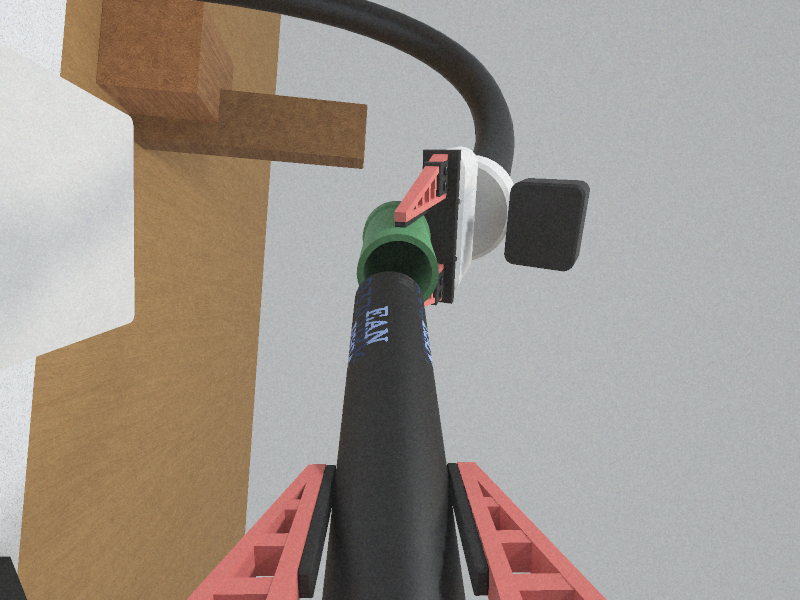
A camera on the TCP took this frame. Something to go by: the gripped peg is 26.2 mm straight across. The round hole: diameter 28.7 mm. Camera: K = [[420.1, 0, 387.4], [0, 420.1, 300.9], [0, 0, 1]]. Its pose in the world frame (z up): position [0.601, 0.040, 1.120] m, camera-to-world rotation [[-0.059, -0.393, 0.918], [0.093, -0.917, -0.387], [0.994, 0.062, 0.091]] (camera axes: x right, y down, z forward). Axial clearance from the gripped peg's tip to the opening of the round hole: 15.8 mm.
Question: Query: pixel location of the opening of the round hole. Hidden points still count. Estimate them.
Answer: (397, 274)

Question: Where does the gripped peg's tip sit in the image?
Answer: (389, 298)

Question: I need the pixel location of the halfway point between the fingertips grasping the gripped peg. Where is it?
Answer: (391, 473)

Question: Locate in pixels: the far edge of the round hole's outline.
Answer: (397, 305)

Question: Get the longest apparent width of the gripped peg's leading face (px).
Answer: 59

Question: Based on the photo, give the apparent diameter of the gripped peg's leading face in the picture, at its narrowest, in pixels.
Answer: 49

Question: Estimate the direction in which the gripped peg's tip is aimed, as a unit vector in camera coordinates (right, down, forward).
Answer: [-0.01, -0.55, 0.83]

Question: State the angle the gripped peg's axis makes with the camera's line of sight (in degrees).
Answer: 33

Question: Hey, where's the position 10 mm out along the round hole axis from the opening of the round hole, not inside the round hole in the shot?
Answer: (397, 282)

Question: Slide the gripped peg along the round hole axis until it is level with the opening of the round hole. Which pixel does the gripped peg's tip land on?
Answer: (389, 284)

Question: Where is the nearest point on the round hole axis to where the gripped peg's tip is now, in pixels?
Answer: (398, 288)

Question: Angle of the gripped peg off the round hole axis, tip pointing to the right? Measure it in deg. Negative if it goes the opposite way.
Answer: -1

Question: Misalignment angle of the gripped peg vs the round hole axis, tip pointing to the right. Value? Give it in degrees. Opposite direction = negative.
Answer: -1

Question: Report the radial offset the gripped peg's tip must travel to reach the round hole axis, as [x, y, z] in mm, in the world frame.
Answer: [-0.2, 4.8, 3.0]

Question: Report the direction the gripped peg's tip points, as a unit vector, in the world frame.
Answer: [0.98, 0.18, 0.04]

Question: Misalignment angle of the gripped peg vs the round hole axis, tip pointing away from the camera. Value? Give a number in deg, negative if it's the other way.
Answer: -11

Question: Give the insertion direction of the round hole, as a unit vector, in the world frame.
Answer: [1.00, 0.00, 0.07]

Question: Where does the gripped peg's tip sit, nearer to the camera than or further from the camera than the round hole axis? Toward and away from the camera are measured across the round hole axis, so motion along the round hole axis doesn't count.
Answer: Further

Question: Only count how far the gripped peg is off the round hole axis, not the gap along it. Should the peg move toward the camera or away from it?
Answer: toward

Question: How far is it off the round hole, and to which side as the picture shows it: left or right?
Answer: 3.5 mm to the left

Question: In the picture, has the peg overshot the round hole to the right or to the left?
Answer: It has overshot to the left.

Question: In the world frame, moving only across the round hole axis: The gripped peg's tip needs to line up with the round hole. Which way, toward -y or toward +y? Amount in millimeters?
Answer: 4.8 mm +y
